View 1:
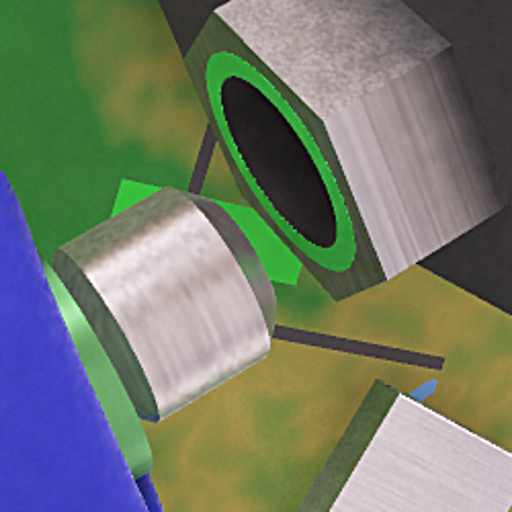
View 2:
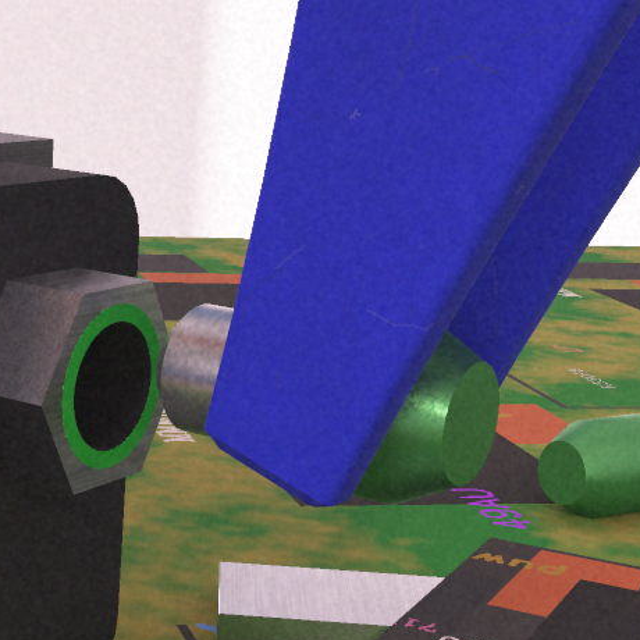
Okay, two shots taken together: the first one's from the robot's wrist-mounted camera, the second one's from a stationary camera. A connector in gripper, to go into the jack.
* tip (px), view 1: (237, 257)
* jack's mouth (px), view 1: (277, 162)
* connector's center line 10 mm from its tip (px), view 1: (125, 323)
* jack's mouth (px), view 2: (113, 386)
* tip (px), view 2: (182, 364)
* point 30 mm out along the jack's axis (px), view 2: (340, 436)
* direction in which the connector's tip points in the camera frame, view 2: [-0.79, -0.20, 0.58]
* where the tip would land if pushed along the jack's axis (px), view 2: (132, 354)
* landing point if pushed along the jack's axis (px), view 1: (314, 211)
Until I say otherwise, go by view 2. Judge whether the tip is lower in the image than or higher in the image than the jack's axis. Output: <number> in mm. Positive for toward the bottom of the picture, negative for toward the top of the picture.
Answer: -4
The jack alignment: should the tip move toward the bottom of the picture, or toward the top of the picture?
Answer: down
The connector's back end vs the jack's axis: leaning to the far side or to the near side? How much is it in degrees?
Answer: near side, 1°
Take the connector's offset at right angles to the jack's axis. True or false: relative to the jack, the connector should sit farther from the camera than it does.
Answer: False
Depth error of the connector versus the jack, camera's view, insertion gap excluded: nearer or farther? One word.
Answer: farther
